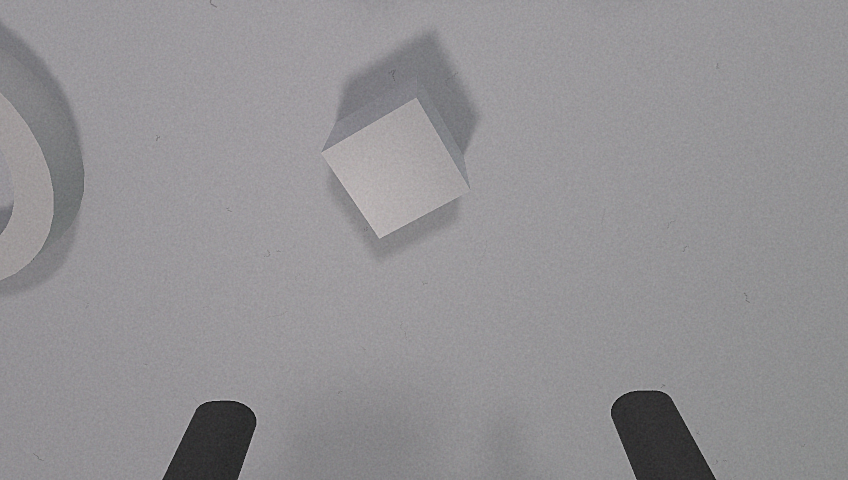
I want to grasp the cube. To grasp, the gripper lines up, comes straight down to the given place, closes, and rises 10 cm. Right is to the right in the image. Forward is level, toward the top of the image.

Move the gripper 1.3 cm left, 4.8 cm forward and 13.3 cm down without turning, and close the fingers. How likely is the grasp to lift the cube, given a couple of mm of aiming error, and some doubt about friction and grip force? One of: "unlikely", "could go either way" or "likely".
unlikely
